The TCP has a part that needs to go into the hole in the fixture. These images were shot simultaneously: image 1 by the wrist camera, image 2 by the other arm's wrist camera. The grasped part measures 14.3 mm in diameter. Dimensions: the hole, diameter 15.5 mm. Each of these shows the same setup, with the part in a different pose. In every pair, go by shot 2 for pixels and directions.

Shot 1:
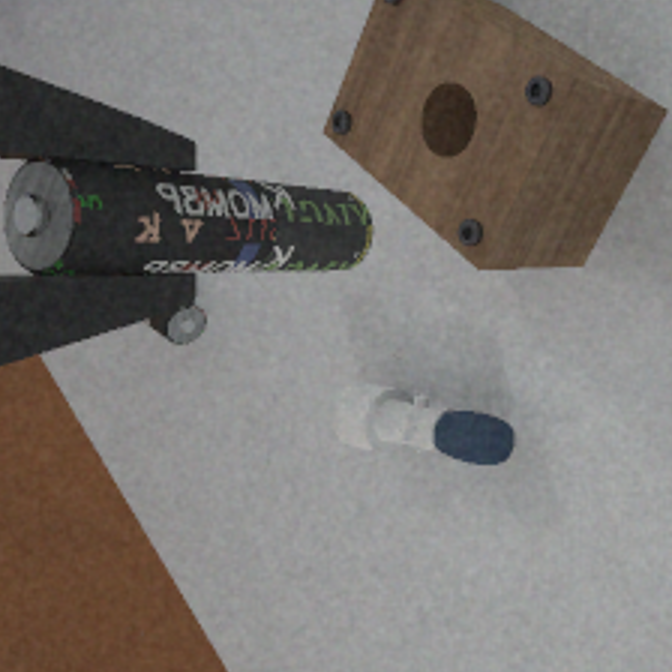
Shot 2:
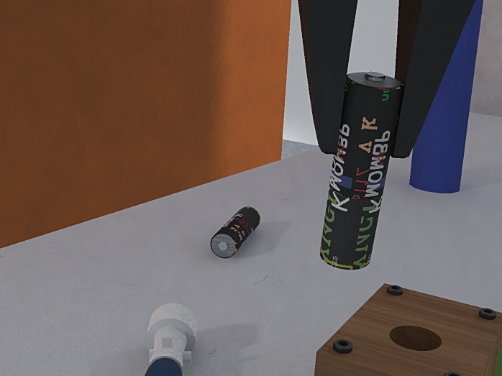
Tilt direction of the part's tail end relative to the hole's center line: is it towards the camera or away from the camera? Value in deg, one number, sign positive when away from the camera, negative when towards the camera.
-8
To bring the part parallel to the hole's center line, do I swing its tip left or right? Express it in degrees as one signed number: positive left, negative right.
-3
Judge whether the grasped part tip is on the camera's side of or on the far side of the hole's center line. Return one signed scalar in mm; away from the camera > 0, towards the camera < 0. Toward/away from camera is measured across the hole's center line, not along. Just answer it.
-3.9

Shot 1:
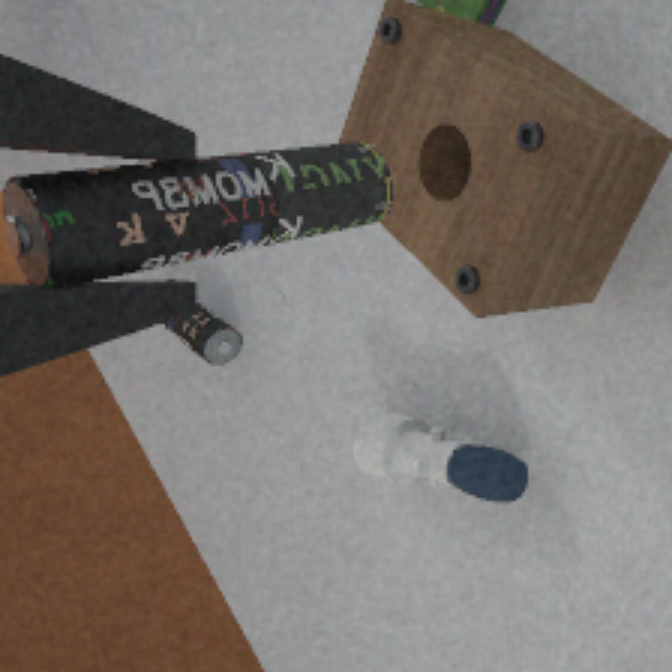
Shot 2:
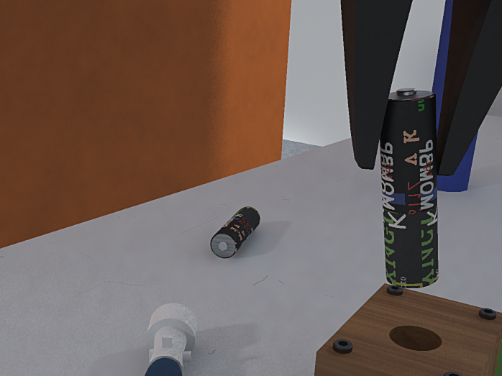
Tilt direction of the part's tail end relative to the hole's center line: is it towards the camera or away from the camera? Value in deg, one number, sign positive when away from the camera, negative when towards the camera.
-3
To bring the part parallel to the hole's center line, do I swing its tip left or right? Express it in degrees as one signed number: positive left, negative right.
9
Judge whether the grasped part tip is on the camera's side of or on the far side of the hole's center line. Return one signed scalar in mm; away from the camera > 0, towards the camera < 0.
-5.1
